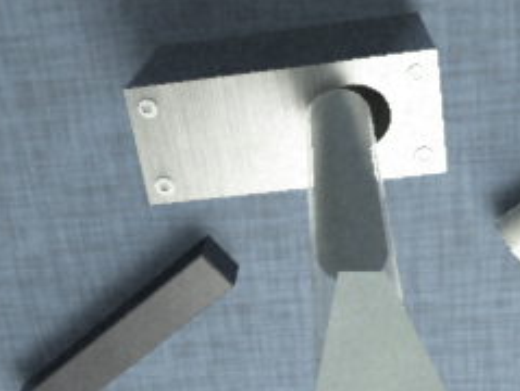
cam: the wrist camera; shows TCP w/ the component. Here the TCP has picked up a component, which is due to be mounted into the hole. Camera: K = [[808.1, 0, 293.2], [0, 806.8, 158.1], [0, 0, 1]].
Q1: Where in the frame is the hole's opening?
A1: (357, 117)
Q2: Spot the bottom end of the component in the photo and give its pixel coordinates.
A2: (337, 116)
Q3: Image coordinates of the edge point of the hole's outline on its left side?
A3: (322, 119)
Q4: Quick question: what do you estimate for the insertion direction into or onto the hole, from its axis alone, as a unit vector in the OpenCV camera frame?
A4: [0.05, -0.37, 0.93]
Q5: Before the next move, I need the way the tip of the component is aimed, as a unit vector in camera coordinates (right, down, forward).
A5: [-0.01, -0.54, 0.84]
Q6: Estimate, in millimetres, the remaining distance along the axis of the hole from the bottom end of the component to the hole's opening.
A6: 2.6 mm
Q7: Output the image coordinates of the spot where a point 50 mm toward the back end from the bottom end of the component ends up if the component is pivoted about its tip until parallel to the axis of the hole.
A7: (339, 197)
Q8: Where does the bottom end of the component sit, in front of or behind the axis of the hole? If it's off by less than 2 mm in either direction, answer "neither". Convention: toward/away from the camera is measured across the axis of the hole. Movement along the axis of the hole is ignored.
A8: neither
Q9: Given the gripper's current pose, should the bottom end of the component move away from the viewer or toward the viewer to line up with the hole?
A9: away
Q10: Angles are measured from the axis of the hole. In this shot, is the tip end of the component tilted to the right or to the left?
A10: It's tilted to the left.
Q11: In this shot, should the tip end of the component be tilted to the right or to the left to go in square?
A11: It should be tilted to the right.
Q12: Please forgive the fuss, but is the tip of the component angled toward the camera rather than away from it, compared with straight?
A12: Yes
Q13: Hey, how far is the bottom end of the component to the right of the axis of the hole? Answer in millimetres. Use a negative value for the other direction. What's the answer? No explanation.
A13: -4.9
